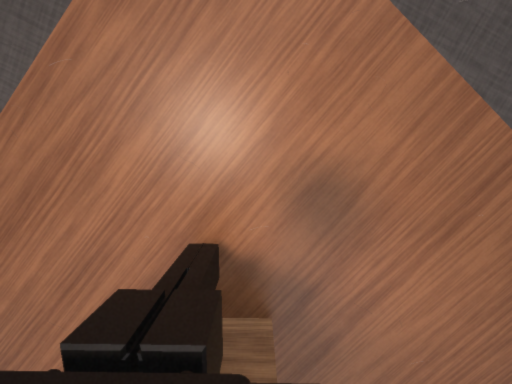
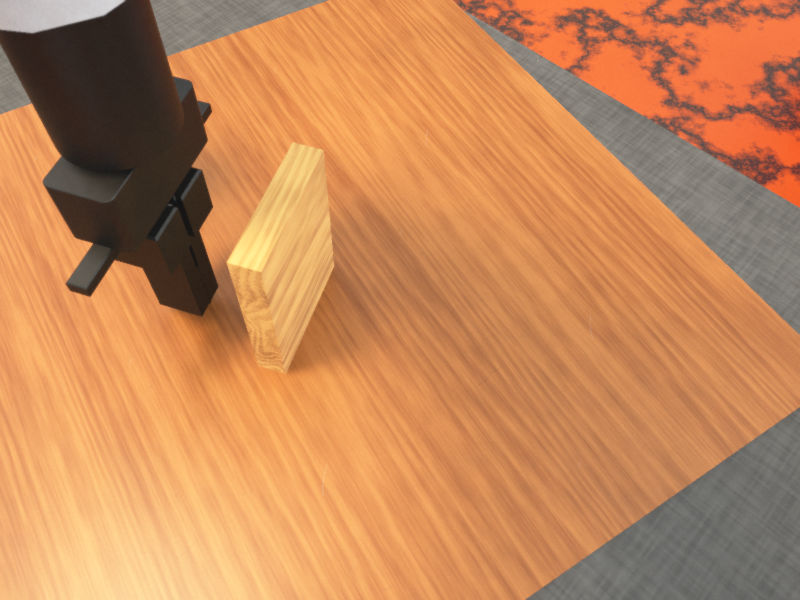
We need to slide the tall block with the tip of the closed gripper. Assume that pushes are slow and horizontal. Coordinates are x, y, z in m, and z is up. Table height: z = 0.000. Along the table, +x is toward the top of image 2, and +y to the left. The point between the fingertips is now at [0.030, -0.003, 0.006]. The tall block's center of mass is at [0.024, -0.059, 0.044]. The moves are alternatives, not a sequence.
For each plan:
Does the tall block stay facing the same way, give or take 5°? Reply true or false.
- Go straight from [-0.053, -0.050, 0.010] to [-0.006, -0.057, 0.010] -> true
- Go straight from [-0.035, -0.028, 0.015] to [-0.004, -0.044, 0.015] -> true
